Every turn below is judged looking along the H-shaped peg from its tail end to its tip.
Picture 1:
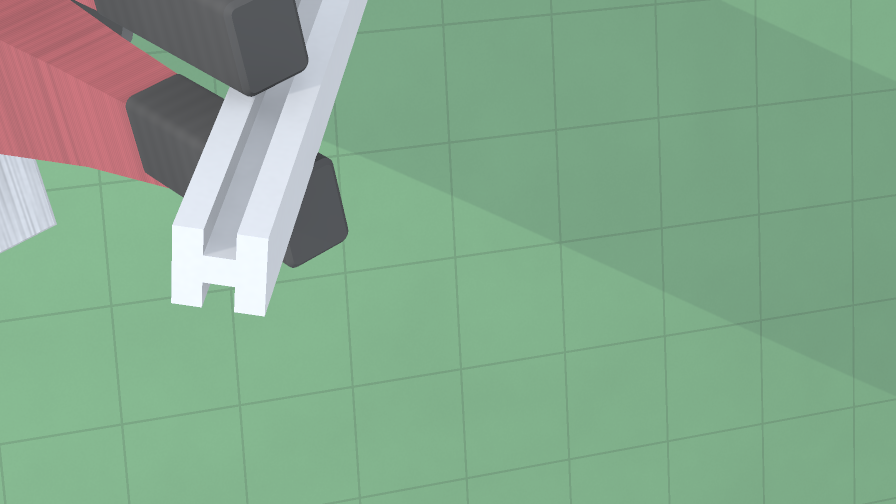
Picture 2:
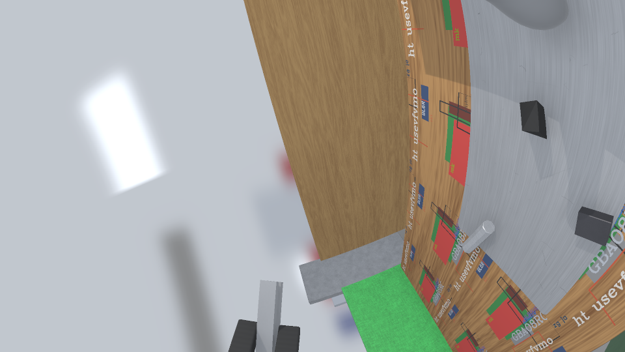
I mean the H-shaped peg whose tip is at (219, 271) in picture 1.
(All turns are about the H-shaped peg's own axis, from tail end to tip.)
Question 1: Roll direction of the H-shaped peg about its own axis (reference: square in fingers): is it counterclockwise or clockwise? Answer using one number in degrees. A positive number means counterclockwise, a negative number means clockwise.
15
